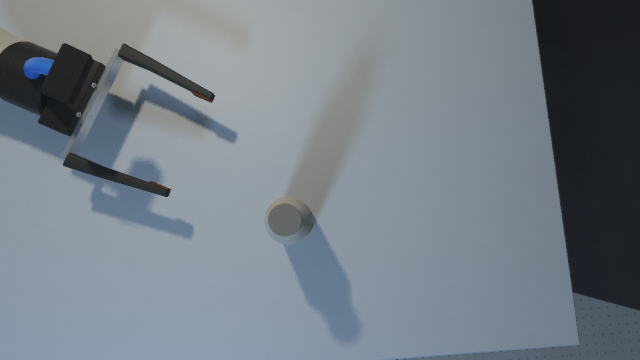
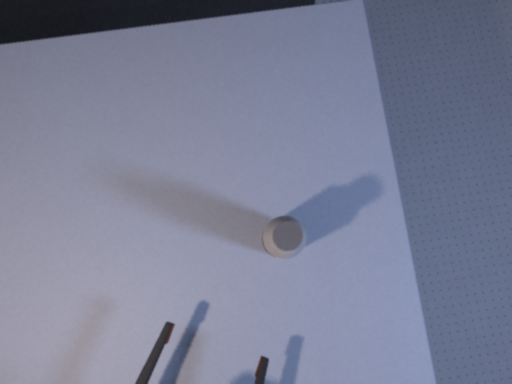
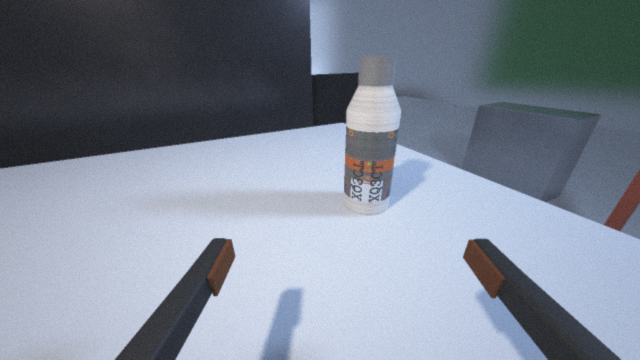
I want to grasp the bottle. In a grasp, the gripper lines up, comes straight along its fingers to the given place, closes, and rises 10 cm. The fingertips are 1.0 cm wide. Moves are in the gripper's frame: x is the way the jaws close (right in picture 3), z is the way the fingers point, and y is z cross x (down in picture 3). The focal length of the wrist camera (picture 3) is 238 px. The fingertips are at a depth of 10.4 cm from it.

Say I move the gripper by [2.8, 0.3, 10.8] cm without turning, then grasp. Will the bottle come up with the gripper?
No.

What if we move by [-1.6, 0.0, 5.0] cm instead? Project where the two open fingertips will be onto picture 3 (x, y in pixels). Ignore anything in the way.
[236, 191] and [397, 191]

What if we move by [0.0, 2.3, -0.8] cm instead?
[237, 297] and [460, 299]

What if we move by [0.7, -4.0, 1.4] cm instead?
[245, 150] and [489, 148]

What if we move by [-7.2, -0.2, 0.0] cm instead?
[73, 244] and [299, 244]

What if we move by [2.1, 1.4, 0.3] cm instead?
[284, 266] and [499, 267]

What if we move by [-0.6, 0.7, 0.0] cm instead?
[223, 259] and [446, 260]

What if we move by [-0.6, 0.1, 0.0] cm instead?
[220, 249] and [449, 250]

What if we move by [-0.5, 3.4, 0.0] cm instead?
[236, 298] and [438, 299]
